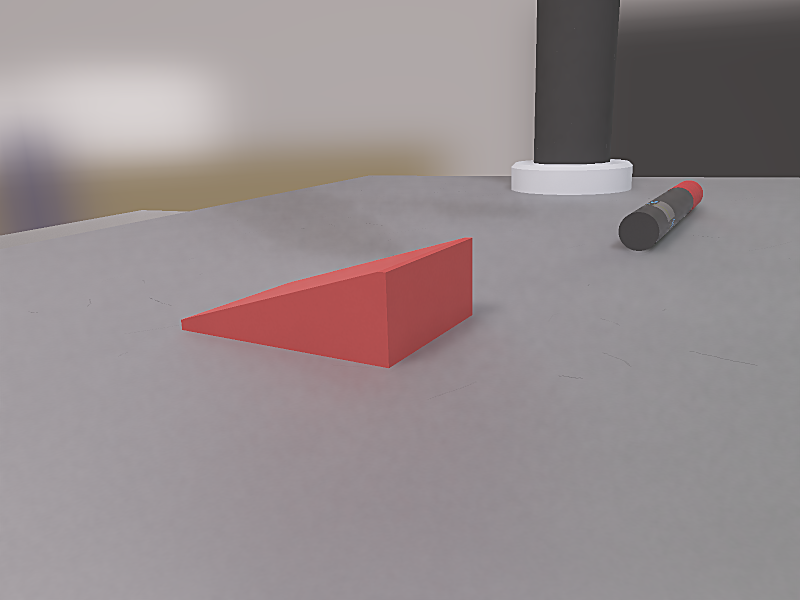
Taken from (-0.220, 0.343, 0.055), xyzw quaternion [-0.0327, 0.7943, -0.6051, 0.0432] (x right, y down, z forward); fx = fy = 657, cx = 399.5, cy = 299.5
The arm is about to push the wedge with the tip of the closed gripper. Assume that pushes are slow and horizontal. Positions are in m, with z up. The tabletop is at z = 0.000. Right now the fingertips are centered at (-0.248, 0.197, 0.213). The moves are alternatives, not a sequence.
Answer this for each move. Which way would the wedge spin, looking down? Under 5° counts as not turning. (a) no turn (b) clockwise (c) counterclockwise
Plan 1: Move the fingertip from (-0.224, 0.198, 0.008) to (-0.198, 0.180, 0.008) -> a
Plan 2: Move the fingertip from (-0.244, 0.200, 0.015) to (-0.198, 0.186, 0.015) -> b
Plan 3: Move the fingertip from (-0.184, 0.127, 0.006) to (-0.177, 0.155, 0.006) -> c
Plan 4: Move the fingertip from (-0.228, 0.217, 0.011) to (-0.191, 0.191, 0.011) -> b
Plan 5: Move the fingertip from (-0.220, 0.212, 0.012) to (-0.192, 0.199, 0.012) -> b
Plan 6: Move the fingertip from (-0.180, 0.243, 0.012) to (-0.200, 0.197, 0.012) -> c
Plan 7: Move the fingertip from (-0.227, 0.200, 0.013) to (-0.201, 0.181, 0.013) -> a
